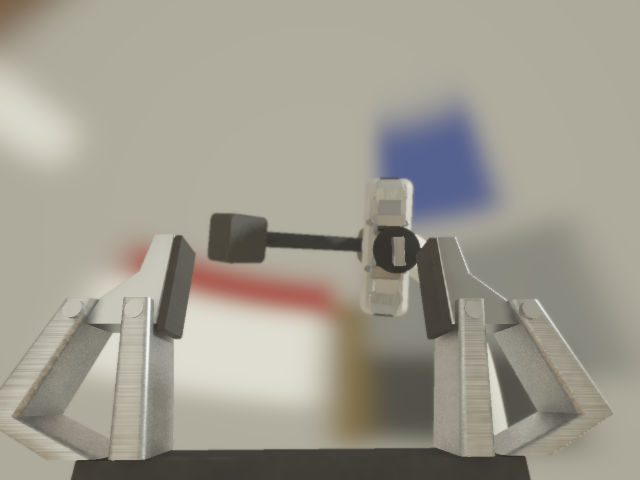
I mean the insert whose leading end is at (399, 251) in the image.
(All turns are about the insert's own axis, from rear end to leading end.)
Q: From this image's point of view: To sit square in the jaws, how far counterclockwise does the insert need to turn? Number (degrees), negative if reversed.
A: -5
